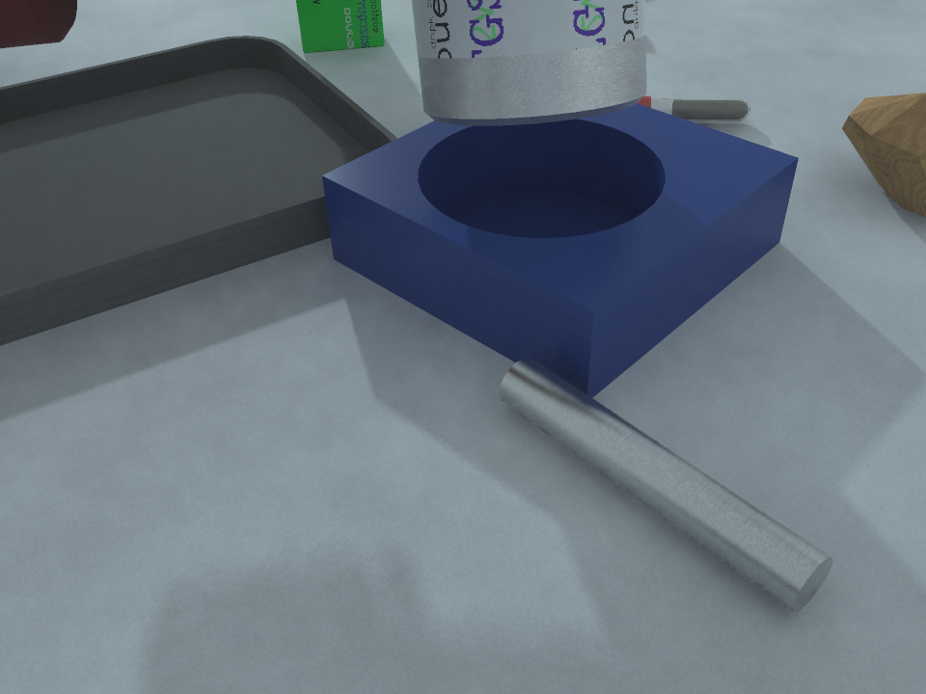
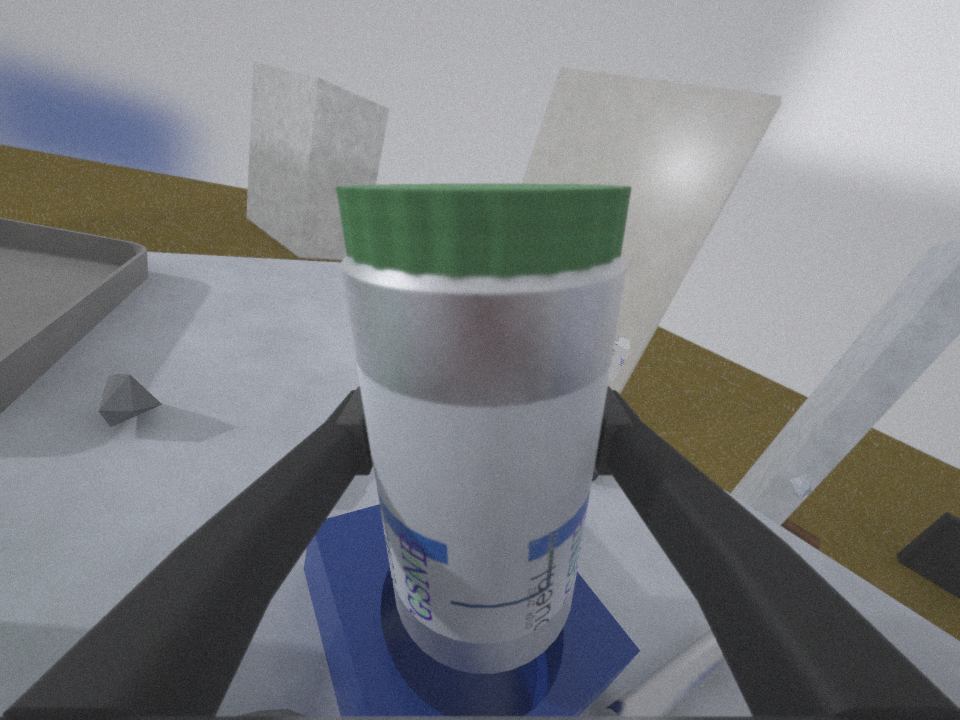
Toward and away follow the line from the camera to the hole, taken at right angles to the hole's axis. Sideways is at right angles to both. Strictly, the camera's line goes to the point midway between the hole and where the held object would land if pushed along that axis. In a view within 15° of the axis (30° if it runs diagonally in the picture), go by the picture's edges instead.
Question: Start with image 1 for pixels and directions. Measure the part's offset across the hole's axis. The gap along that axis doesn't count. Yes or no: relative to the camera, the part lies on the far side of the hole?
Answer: Yes
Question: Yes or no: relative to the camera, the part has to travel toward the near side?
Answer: Yes
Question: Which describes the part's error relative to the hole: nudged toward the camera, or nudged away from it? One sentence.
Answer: It's nudged away from the camera.
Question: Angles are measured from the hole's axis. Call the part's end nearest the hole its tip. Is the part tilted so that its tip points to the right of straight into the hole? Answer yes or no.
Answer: yes
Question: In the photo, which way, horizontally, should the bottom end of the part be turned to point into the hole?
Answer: Left
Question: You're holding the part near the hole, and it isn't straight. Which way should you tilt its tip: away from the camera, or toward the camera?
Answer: away
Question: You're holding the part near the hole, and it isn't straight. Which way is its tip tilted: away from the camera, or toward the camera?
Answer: toward
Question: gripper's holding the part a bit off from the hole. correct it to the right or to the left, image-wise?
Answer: to the right
